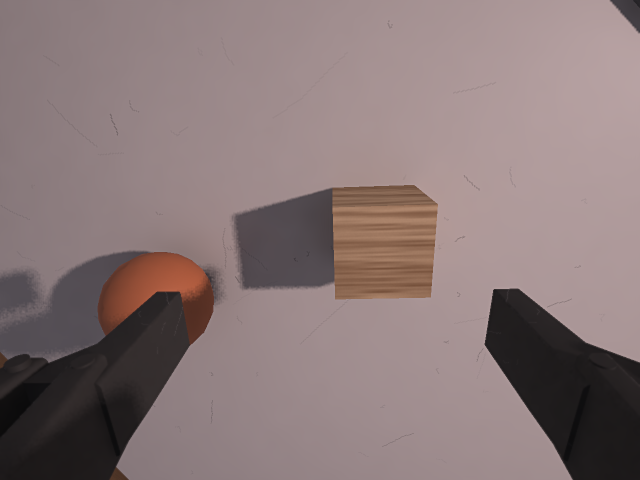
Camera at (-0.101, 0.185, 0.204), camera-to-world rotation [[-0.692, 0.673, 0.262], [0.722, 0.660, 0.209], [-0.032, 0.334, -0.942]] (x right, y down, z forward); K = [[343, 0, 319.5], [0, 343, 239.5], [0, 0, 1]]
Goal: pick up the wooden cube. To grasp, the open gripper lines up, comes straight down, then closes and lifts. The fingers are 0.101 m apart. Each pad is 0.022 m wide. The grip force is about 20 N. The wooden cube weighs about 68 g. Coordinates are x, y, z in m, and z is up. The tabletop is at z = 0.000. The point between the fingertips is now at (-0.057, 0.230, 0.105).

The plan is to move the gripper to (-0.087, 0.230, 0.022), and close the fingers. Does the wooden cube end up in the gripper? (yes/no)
yes
